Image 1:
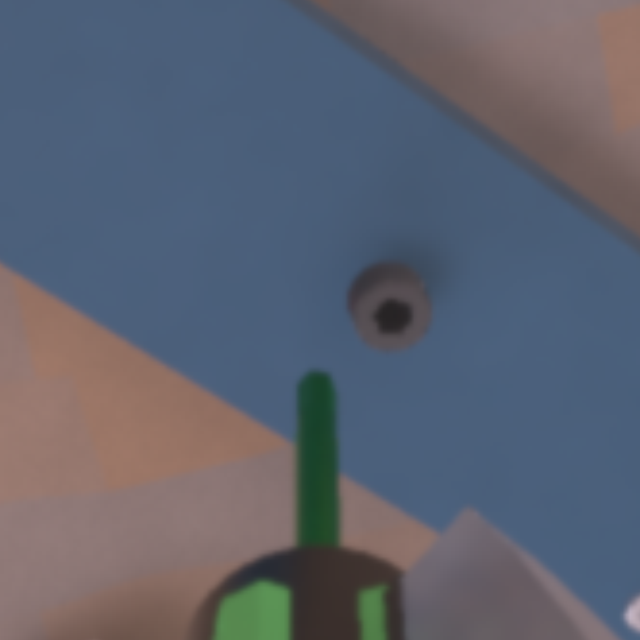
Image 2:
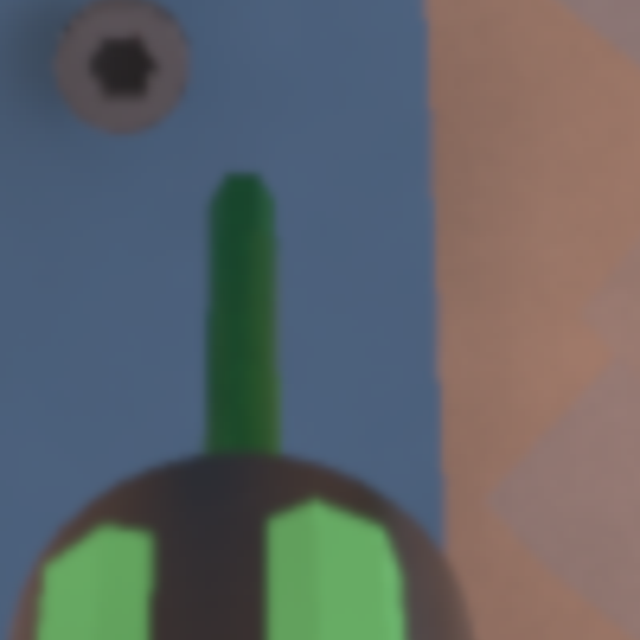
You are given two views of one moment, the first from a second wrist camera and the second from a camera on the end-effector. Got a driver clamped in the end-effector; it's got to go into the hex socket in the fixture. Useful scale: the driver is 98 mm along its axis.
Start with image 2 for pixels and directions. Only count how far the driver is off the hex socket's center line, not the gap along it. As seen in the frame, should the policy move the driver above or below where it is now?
Above
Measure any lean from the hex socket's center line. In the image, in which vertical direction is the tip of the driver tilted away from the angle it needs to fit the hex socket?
Up
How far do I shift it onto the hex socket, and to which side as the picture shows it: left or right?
7.2 mm to the left
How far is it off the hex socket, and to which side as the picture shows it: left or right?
7.2 mm to the right
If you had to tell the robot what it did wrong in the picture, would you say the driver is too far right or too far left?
I'd say it's too far right.
